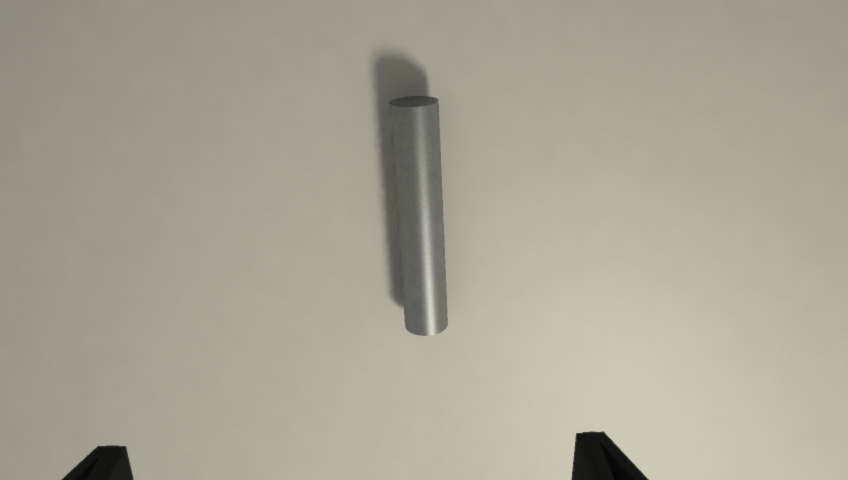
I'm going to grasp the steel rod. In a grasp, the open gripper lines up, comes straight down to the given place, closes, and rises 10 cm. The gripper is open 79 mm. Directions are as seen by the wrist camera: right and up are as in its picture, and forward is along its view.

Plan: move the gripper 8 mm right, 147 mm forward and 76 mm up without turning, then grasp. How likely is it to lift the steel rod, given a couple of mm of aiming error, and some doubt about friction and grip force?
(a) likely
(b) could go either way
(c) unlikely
c
